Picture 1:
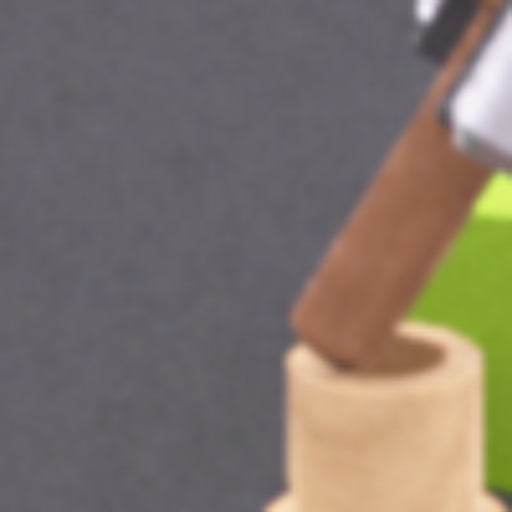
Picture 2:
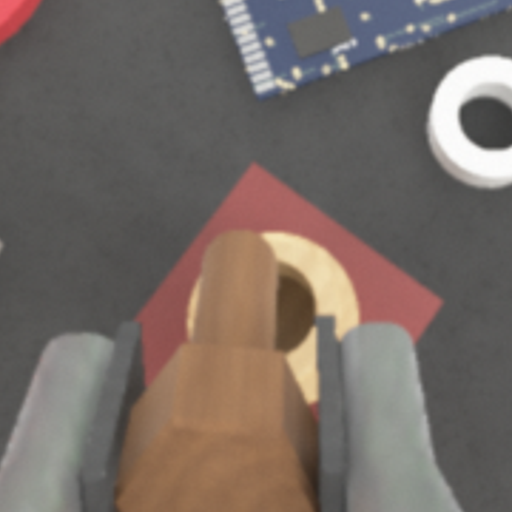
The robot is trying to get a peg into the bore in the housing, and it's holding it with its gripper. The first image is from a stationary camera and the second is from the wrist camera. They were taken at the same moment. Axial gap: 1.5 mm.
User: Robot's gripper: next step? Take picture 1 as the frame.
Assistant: Tilt the peg's upper end 32° left and 3° towards the camera, pivoting on its tip. Move the peg 4 mm right and 3 mm away from the camera. Then push it straight in.
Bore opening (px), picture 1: [384, 355]
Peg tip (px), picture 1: [326, 351]
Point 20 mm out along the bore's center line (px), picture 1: [383, 82]
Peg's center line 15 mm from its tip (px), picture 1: [439, 172]
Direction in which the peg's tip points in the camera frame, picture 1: [-0.50, 0.76, 0.41]
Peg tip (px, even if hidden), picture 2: [240, 260]
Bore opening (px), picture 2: [269, 308]
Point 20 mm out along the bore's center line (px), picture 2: [260, 285]
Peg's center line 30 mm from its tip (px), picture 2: [223, 441]
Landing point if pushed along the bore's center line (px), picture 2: [241, 262]
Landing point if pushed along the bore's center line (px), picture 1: [326, 371]
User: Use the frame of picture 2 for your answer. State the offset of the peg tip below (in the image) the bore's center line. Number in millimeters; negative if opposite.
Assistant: -4
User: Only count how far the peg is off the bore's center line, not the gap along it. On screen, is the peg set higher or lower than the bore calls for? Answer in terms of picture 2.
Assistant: higher
